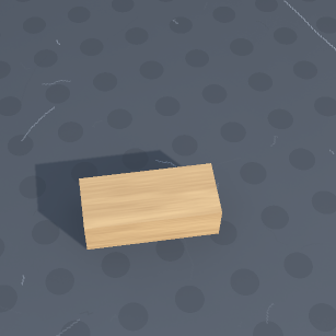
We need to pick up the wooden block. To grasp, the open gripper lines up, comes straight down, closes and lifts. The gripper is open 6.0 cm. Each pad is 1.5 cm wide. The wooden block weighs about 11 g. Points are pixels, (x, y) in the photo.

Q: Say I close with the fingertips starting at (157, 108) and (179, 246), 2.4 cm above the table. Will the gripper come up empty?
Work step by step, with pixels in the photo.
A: Way in: clear.
Between the pads: nothing. They close 0.8 cm short of it.
Answer: Yes
